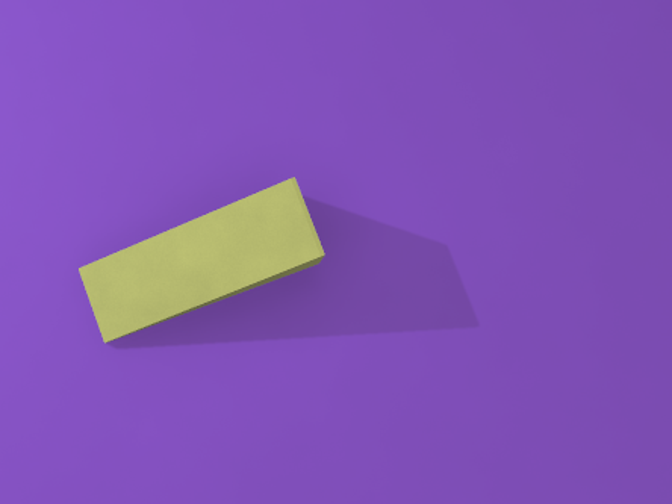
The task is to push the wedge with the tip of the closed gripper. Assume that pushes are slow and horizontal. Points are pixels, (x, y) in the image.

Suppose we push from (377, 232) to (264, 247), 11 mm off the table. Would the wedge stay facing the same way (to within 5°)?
Yes
